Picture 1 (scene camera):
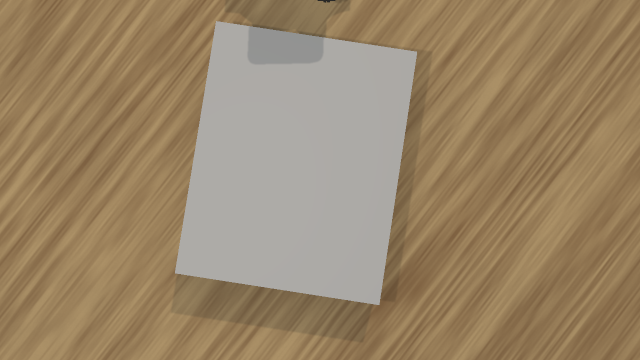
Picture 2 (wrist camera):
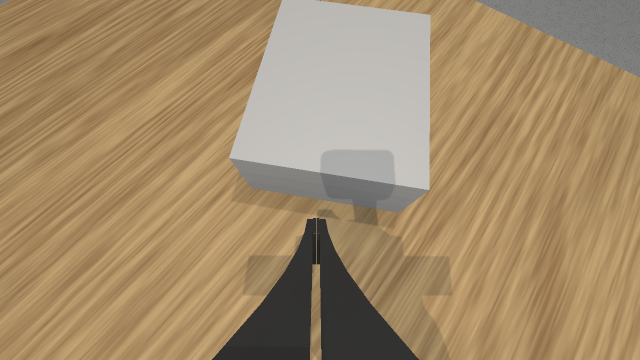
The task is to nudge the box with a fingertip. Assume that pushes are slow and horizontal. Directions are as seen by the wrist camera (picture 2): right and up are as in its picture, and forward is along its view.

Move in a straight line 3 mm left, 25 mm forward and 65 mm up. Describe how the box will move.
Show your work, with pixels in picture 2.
The push goes from (316, 231) to (312, 126).
In picture 2, it goes mostly up.
The center of mass is at (340, 102). Projected to the push's height, it's at (341, 95).
The push's line passes left of the center of mass.
Pushing up, left of the center of mass, turns it clockwise.
Answer: It slides, and turns clockwise by about 10° (seen from above).

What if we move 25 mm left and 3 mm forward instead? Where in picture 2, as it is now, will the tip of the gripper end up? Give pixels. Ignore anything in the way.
(272, 230)

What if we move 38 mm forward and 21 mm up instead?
(317, 191)

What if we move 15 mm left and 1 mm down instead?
(289, 233)
